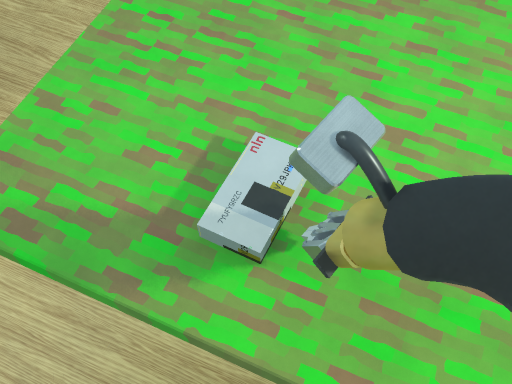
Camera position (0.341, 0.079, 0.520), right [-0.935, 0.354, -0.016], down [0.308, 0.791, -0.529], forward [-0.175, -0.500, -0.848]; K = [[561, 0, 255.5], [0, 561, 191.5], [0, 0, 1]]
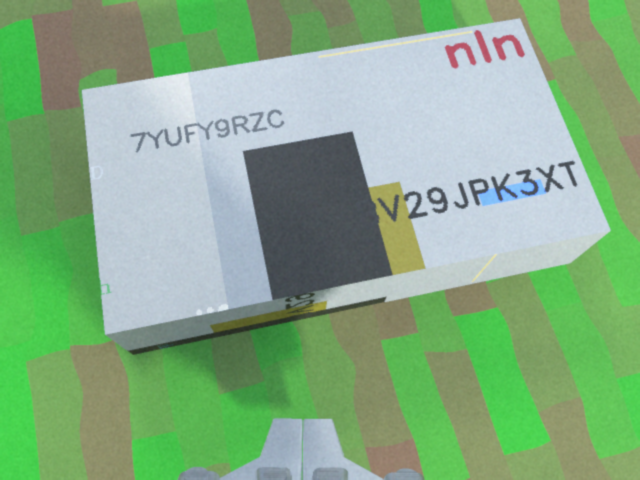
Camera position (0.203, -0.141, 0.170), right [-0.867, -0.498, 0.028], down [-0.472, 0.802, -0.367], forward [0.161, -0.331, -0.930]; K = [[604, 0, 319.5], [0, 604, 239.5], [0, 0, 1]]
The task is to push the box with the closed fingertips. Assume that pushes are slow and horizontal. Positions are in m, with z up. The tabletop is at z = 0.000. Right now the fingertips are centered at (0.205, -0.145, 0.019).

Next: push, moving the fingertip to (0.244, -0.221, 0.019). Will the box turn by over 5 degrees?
Yes
